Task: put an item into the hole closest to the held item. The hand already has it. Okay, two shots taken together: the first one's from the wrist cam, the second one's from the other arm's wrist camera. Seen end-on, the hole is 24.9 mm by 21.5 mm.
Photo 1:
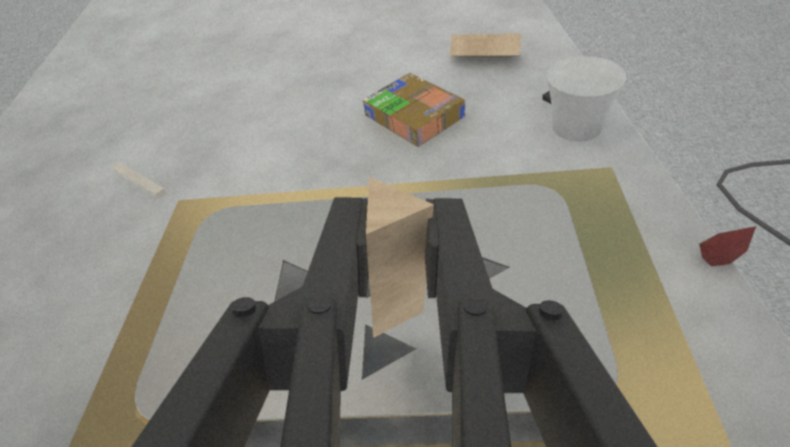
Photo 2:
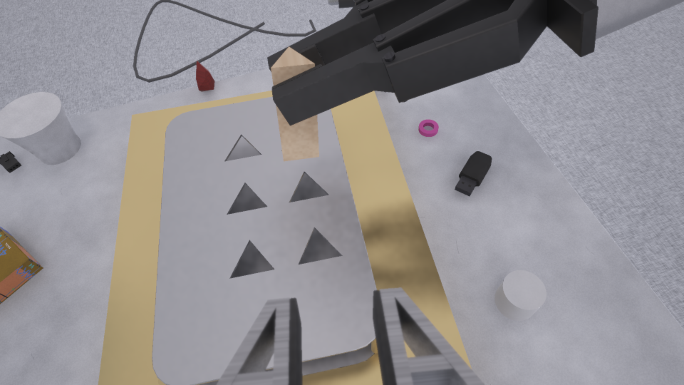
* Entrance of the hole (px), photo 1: [381, 350]
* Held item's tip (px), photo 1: [390, 311]
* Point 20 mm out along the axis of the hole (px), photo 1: [373, 322]
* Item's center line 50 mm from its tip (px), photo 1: [389, 224]
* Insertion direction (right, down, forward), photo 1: [0.12, 0.68, 0.72]
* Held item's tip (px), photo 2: [300, 152]
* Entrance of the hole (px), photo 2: [307, 189]
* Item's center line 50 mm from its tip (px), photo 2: [293, 75]
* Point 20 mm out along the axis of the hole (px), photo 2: [303, 169]
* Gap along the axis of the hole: 26.9 mm
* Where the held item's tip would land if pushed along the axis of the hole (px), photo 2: [306, 180]
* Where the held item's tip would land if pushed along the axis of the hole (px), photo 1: [399, 349]

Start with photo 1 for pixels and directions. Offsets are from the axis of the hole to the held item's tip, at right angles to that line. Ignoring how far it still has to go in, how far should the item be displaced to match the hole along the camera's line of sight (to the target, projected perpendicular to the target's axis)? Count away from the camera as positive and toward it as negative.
+1.9 mm

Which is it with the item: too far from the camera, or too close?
Too close to the camera, 1.9 mm.

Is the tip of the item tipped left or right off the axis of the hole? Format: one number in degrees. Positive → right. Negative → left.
-5

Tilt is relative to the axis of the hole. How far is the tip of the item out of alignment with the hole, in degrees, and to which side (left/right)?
5 degrees, left

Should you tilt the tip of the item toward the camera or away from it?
toward

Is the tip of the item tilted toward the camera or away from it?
away

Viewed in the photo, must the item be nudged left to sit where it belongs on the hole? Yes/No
Yes

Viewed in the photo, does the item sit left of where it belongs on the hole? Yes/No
No
